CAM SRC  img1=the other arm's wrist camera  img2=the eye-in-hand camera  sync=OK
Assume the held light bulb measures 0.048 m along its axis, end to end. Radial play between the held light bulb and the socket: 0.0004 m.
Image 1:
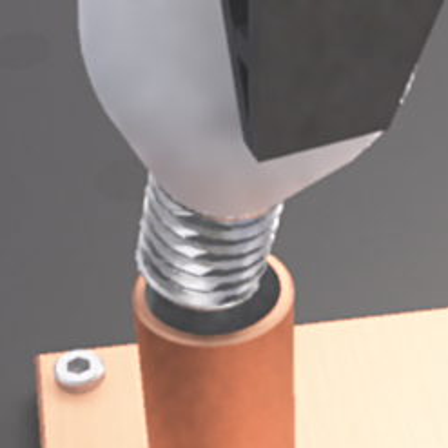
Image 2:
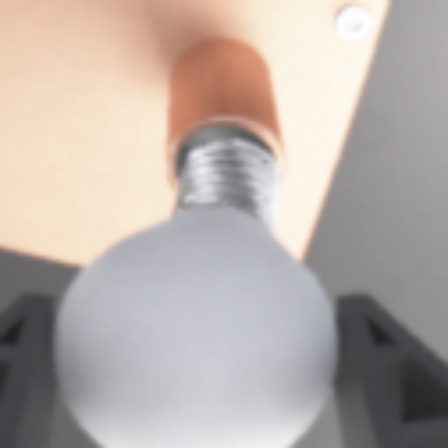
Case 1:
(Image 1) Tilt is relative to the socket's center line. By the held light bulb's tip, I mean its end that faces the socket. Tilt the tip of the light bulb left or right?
Right
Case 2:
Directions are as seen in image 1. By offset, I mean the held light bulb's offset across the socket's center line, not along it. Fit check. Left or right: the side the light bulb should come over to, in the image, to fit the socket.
Right
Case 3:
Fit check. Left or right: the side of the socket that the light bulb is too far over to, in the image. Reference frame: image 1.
Left
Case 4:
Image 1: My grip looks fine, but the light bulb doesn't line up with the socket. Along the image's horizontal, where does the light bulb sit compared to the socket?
To the left of it.
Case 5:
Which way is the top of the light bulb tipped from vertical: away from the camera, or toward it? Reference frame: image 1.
toward
